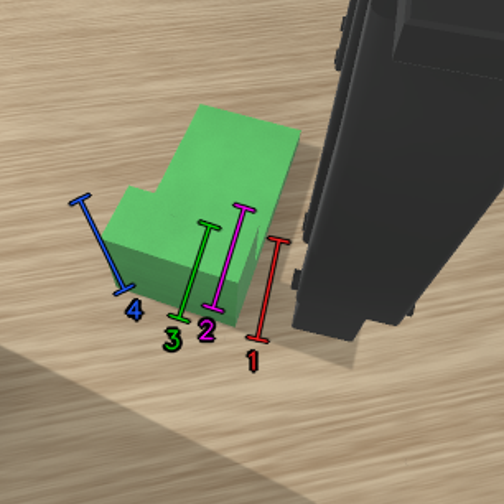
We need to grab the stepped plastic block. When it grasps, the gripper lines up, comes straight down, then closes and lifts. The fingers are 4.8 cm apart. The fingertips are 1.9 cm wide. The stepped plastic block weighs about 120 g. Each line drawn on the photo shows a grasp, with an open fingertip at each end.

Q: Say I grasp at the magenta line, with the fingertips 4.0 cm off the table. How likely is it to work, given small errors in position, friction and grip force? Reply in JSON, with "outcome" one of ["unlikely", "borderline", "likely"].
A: {"outcome": "likely"}
